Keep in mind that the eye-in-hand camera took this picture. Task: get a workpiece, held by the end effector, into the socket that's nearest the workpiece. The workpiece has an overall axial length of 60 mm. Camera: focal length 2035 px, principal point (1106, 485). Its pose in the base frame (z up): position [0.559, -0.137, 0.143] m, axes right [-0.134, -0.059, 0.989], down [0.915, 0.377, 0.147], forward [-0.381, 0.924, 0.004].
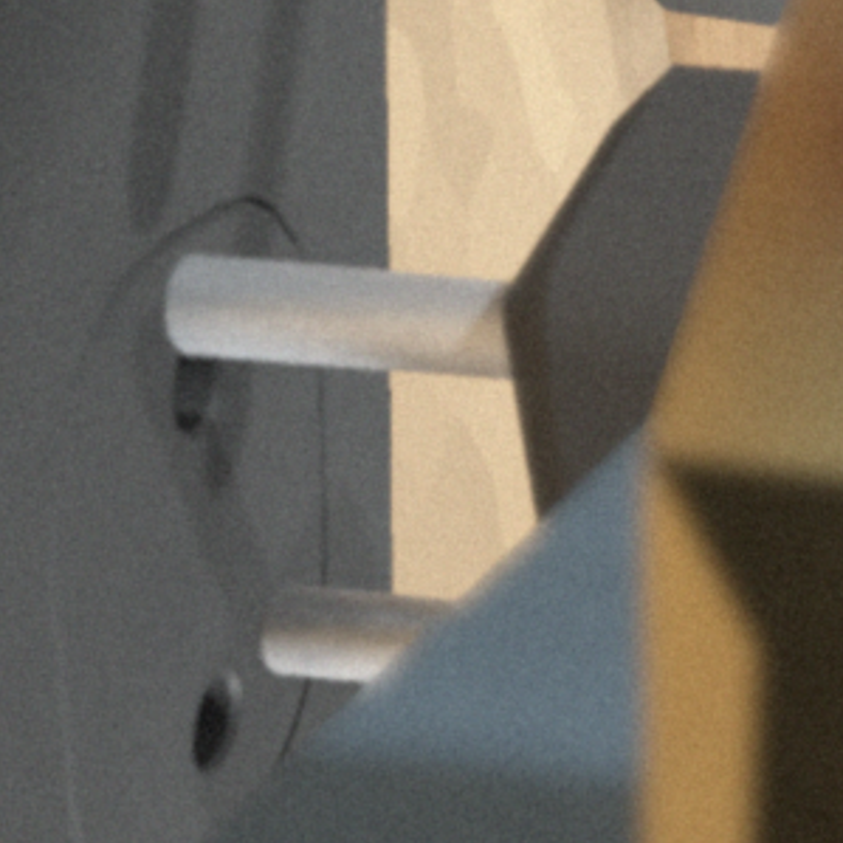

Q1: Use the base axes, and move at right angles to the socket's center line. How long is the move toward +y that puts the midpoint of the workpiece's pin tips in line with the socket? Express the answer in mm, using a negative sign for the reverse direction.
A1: 7.3
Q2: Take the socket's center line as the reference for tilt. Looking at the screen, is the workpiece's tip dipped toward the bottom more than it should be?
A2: Yes
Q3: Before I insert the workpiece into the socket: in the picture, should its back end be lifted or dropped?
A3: Dropped
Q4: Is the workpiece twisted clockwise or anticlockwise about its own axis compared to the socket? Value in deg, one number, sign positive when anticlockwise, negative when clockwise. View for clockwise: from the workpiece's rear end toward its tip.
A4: 13
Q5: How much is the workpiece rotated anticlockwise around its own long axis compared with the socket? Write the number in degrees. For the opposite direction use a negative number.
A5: 13
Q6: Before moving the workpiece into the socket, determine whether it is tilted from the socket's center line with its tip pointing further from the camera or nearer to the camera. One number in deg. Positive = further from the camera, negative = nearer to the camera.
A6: 4
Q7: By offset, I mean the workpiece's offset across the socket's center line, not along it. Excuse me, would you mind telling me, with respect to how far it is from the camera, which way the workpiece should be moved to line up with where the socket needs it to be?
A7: Farther from the camera
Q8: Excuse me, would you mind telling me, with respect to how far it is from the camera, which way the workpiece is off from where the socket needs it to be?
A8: Too near the camera
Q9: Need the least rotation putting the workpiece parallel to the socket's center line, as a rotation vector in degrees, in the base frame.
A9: [-5, 2, 0]
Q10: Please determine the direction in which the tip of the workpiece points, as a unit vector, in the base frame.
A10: [0.03, 0.08, -1.00]
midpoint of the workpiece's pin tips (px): (230, 475)
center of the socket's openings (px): (209, 559)
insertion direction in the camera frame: [-0.99, -0.15, 0.00]
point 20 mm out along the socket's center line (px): (606, 618)
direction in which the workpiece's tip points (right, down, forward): [-0.99, -0.09, 0.06]
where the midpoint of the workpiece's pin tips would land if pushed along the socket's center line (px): (168, 466)
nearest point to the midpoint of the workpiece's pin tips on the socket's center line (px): (267, 567)
